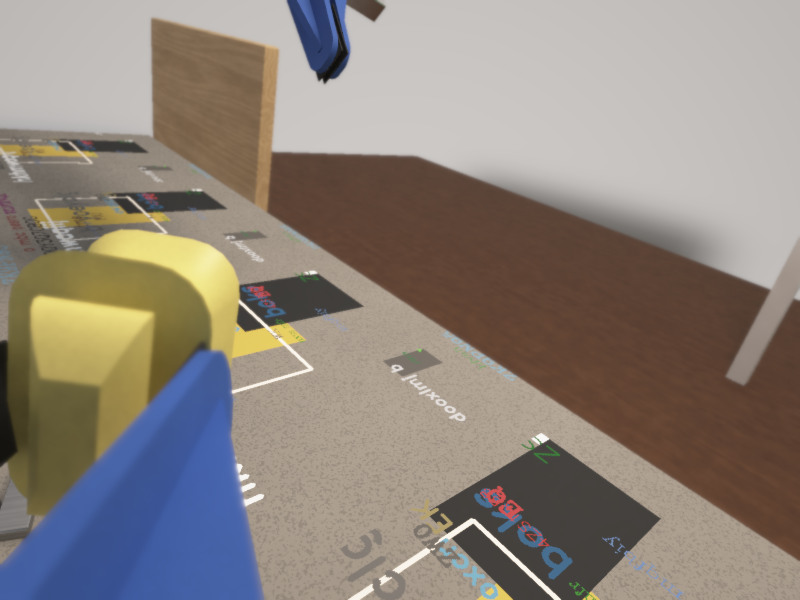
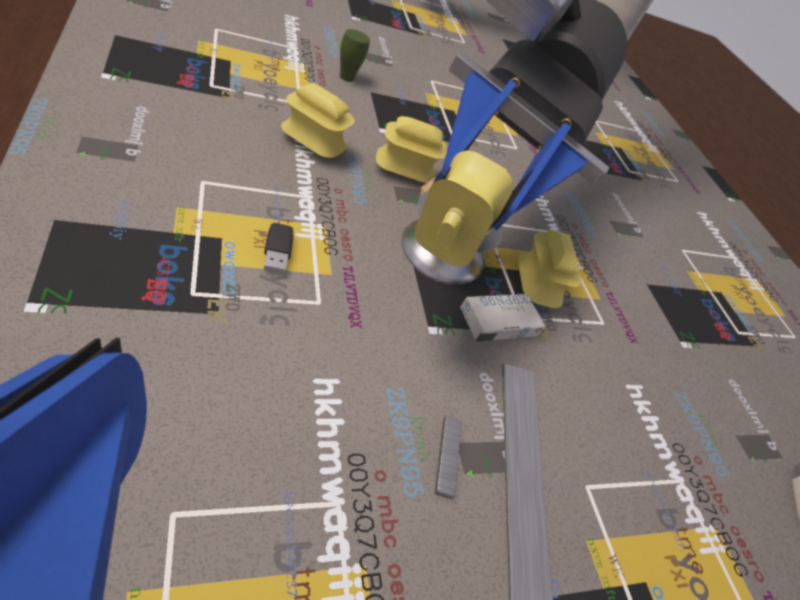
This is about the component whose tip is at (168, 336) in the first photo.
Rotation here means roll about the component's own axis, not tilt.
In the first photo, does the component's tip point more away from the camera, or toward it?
Away

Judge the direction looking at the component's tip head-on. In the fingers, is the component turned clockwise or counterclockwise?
Counterclockwise
